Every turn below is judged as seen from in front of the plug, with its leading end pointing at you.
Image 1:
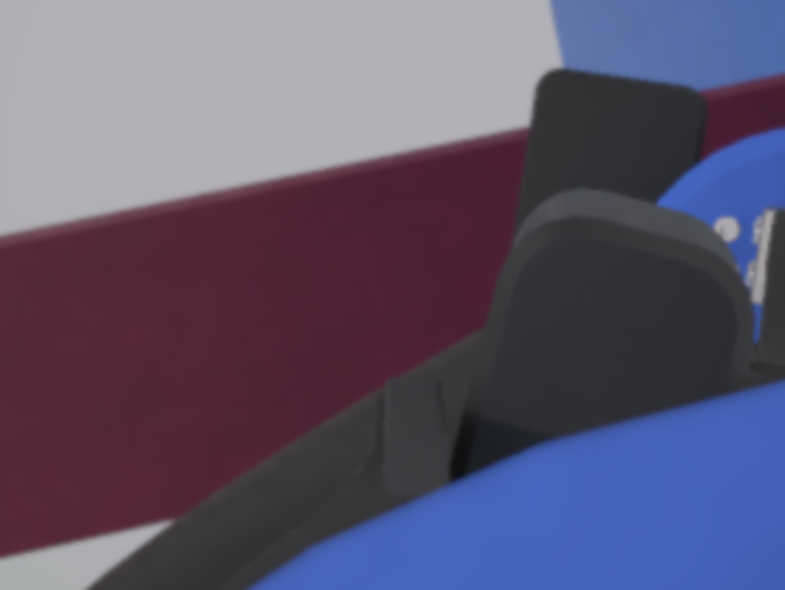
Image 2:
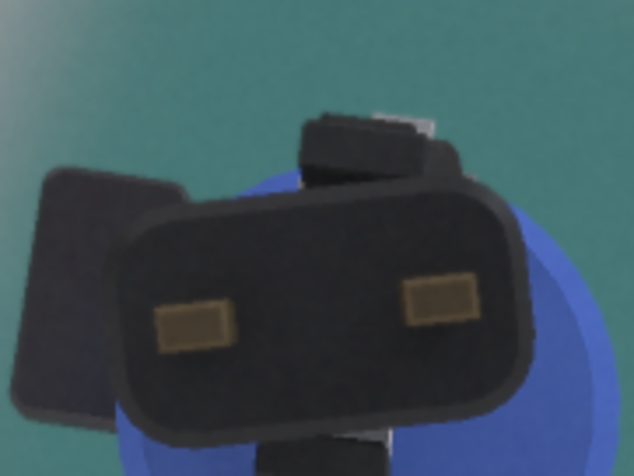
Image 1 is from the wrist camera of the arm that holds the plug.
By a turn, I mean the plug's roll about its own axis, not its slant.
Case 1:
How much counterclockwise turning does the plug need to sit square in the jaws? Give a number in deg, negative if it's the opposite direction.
-14

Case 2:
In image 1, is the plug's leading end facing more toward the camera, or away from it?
away

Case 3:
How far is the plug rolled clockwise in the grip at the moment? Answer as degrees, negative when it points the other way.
-14
